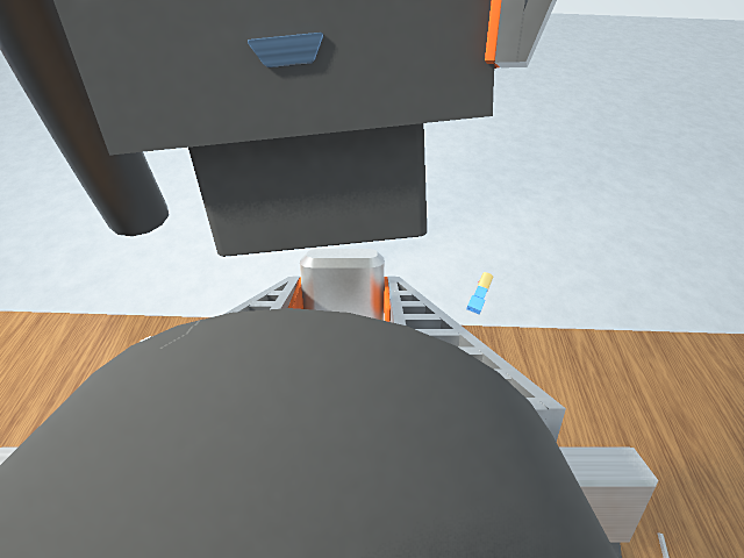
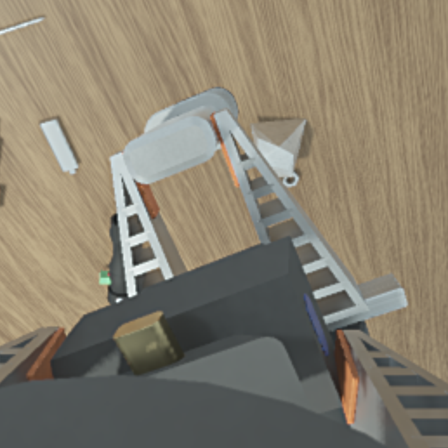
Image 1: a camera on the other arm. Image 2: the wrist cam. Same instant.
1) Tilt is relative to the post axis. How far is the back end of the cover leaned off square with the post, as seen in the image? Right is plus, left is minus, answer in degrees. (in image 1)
-5°

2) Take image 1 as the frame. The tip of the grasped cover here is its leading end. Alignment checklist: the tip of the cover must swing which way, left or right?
left

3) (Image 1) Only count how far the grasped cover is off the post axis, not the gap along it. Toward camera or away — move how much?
33.2 mm away from the camera.

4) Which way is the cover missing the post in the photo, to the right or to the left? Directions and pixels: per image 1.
It's missing it to the left.

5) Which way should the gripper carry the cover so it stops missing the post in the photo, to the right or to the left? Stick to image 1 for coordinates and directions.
It should carry it to the right.
